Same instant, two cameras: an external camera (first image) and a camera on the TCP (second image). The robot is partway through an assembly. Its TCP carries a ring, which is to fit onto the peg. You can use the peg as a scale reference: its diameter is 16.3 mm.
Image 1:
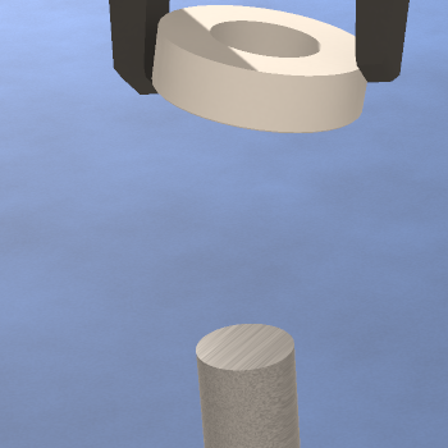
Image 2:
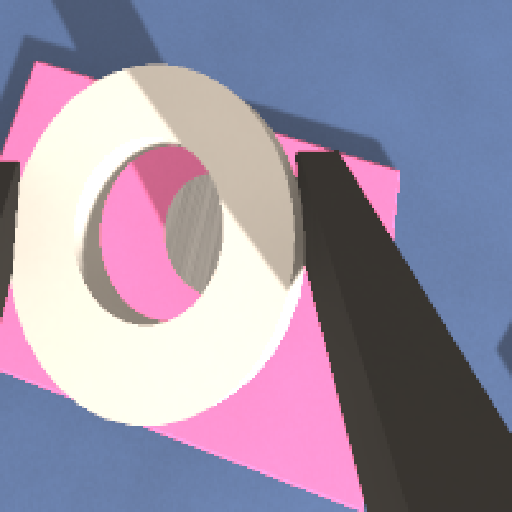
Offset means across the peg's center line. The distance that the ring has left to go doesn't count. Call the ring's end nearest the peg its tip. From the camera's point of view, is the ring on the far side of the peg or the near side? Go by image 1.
The far side
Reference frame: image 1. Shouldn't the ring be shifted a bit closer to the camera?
Yes
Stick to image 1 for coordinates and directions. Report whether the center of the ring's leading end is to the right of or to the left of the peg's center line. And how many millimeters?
right, 5 mm
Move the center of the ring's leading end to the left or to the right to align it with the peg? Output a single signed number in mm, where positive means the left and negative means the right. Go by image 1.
5
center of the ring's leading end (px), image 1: (257, 94)
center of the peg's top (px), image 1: (245, 346)
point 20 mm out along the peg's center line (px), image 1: (237, 236)
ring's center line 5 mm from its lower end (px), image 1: (262, 64)
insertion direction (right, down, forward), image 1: [0.02, 0.91, 0.41]
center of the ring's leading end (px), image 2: (169, 229)
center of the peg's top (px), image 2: (214, 231)
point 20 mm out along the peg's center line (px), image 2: (209, 218)
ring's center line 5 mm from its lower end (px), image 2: (157, 227)
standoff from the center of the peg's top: 43 mm
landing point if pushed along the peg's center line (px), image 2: (189, 255)
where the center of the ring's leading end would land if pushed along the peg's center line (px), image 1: (273, 339)
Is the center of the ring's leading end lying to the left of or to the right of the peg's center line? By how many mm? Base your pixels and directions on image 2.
left, 4 mm
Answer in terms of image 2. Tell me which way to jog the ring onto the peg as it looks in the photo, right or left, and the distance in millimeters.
Right, 4 millimeters
